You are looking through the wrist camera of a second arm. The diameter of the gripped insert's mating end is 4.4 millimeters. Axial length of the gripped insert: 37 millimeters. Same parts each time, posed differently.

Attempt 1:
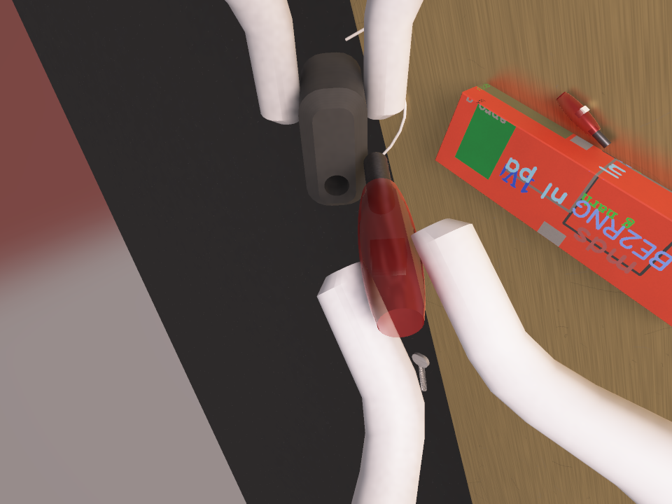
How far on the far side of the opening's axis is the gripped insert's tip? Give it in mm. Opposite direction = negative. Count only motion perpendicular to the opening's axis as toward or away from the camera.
-4.8
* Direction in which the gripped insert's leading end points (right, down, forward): [-0.03, -0.69, 0.72]

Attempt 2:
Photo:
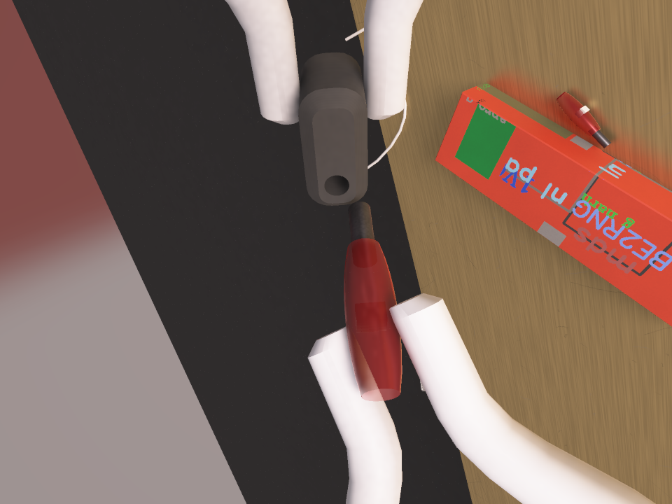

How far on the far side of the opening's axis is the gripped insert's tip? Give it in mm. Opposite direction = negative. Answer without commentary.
4.8
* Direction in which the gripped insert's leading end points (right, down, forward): [-0.06, -0.82, 0.56]

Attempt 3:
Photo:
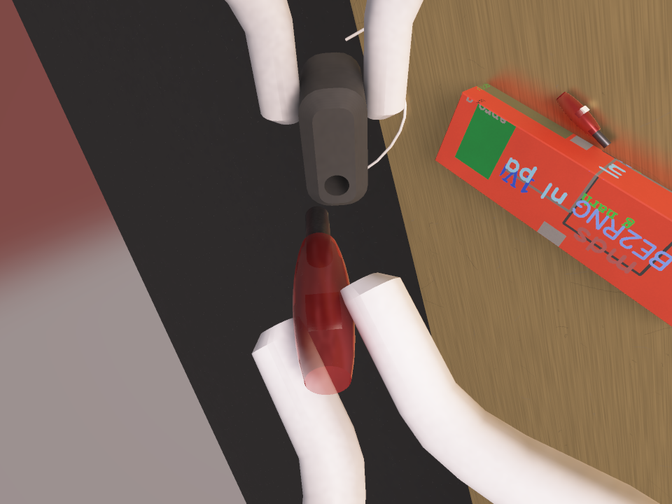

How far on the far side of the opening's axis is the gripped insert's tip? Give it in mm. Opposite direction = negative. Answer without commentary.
2.7
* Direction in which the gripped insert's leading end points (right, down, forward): [-0.07, -0.63, 0.78]

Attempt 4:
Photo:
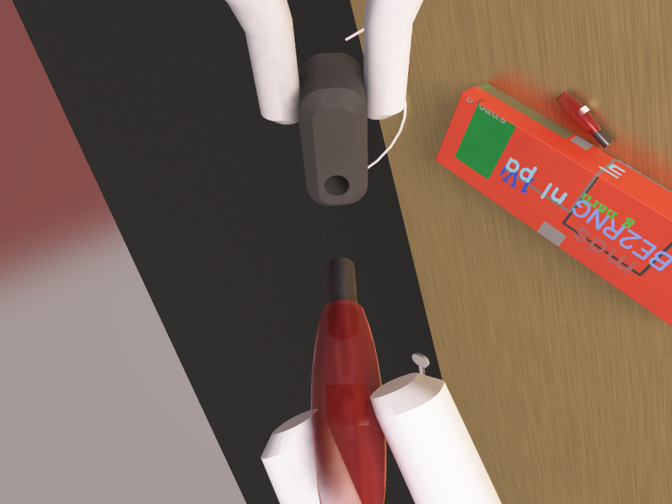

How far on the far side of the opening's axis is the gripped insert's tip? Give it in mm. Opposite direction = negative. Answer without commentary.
0.0
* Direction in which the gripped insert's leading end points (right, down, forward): [-0.03, -0.69, 0.72]

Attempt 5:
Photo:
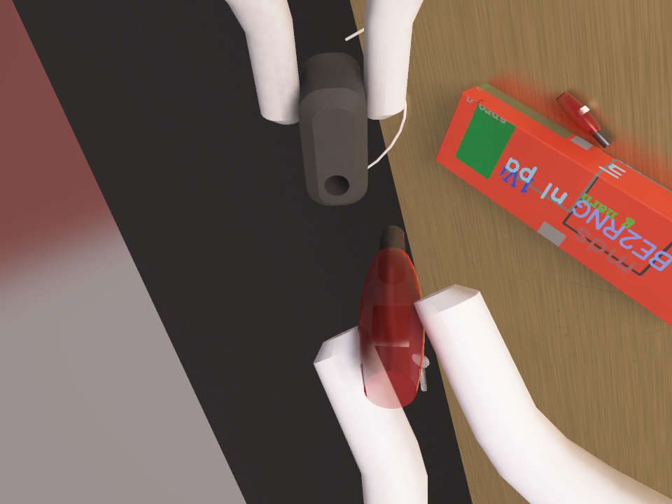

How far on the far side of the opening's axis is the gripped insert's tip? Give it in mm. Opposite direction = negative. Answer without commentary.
4.6
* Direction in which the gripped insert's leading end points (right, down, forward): [0.11, -0.51, 0.85]
